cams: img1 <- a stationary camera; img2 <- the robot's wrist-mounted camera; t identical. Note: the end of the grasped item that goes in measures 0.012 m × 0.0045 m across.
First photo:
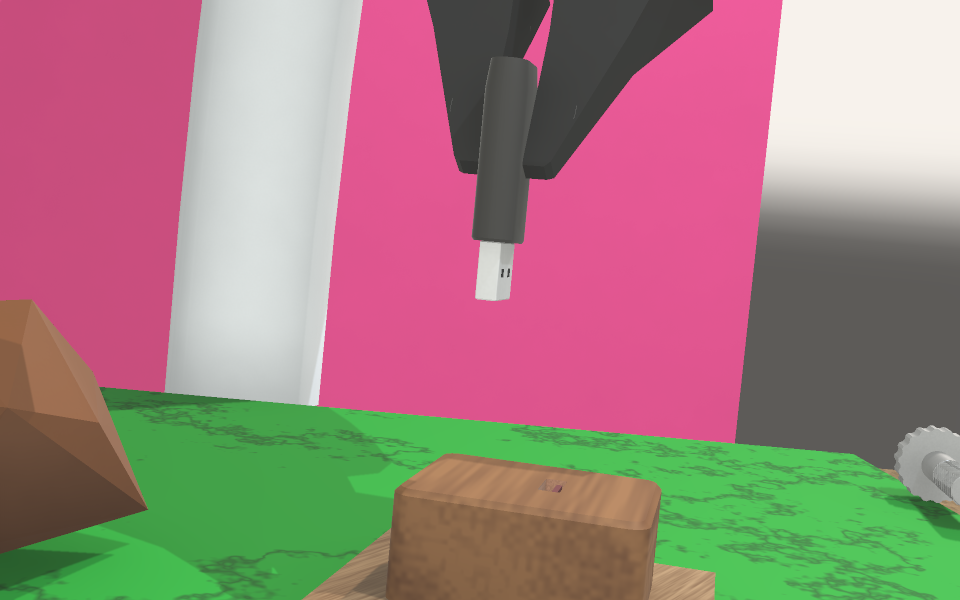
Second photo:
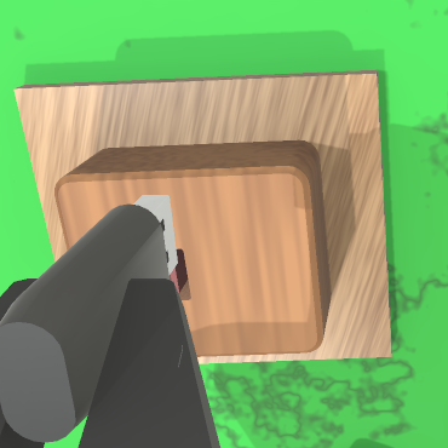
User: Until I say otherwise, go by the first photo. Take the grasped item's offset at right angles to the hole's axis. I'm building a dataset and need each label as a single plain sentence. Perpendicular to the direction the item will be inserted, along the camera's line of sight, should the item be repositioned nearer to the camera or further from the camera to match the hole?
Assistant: It should be repositioned further from the camera.
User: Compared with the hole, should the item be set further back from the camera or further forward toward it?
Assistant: Further back
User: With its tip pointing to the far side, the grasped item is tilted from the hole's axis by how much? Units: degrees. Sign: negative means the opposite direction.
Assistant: 0
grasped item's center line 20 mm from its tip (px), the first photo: (501, 203)
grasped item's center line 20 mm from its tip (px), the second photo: (120, 277)
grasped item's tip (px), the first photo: (492, 299)
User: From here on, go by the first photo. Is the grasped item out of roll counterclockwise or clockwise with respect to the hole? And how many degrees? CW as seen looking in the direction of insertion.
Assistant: 2° clockwise
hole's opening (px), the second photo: (176, 275)
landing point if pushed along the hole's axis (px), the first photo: (473, 502)
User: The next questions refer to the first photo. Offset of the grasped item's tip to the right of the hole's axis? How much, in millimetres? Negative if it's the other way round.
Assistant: -17
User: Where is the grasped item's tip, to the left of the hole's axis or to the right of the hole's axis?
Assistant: left
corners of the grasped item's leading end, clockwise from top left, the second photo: (141, 194), (169, 194), (178, 263), (151, 263)
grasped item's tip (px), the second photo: (160, 229)
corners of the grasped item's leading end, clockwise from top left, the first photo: (474, 299), (489, 297), (509, 299), (495, 301)
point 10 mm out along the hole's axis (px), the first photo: (557, 442)
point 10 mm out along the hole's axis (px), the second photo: (164, 293)
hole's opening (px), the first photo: (552, 485)
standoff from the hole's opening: 43 mm
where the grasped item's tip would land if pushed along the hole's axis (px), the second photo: (216, 161)
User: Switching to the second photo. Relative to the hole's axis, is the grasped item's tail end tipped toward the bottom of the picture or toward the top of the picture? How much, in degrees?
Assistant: 0°
